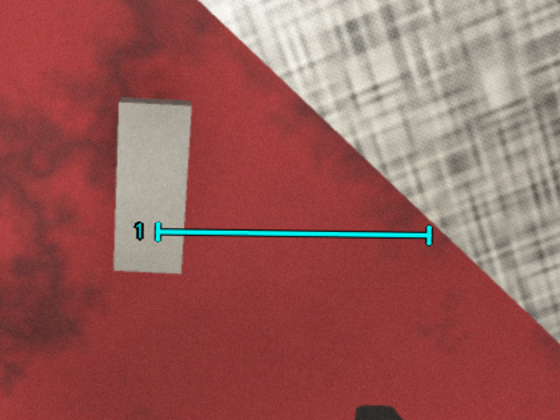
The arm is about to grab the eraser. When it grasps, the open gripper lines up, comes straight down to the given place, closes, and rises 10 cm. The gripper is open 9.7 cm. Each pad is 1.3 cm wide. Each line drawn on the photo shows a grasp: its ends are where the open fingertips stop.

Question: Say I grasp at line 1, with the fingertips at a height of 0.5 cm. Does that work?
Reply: No
